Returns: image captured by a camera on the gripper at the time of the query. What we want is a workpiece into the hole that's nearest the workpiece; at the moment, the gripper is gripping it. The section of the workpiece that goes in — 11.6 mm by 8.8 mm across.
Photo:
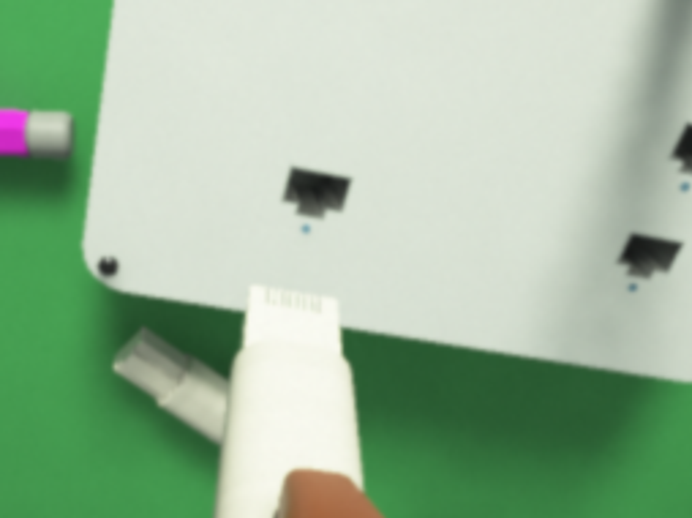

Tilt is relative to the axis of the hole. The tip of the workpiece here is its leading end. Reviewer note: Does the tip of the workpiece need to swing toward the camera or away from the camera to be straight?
The tip needs to swing 2° away from the camera.
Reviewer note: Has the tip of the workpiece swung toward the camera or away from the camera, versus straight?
The tip has swung 2° toward the camera.
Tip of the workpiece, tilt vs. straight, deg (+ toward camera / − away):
2°
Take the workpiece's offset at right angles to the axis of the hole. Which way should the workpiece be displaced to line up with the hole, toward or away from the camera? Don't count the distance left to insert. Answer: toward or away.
away
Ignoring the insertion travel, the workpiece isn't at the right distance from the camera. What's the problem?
It's too close to the camera.
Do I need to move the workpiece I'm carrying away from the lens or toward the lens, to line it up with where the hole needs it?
I need to move it away from the lens.
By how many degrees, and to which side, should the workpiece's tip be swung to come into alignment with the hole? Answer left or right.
7 degrees, left
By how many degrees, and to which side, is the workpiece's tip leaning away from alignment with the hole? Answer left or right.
7 degrees, right
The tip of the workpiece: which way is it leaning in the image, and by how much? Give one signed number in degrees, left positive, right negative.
-7°
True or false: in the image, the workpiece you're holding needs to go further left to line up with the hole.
False
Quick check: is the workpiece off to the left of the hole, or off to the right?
It's off to the left.
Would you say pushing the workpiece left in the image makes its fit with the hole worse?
Yes
